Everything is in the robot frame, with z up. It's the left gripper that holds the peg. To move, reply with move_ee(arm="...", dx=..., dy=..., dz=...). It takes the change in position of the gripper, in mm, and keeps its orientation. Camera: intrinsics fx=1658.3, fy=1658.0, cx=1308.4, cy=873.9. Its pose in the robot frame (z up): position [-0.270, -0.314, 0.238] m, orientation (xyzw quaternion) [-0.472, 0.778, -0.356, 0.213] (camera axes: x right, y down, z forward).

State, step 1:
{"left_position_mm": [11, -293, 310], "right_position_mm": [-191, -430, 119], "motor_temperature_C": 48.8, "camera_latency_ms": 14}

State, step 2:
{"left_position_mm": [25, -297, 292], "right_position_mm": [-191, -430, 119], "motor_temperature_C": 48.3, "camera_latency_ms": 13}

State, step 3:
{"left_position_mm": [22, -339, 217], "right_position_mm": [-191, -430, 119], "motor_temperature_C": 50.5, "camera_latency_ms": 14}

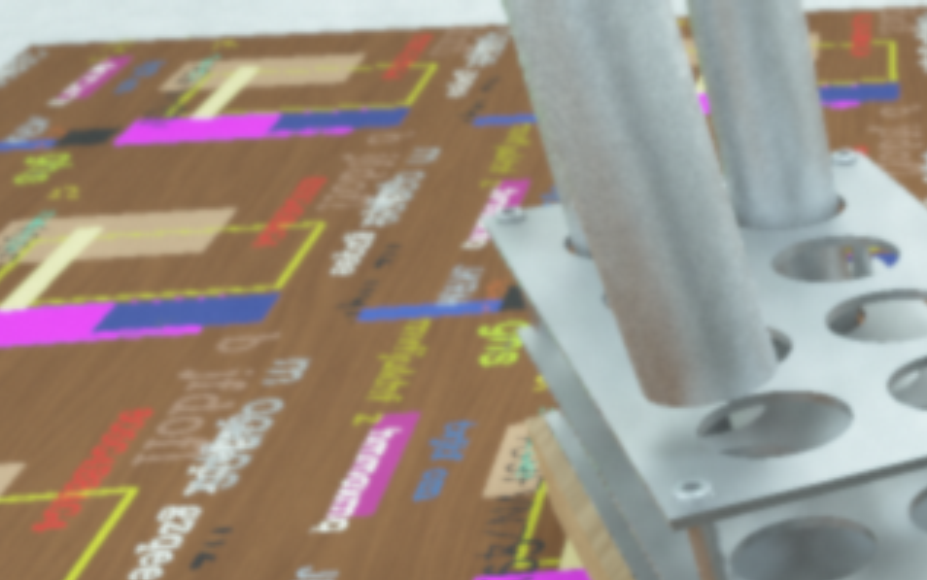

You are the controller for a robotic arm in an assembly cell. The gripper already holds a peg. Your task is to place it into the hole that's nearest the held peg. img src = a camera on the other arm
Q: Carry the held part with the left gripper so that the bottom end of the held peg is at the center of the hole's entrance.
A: move_ee(arm="left", dx=-4, dy=-9, dz=-9)
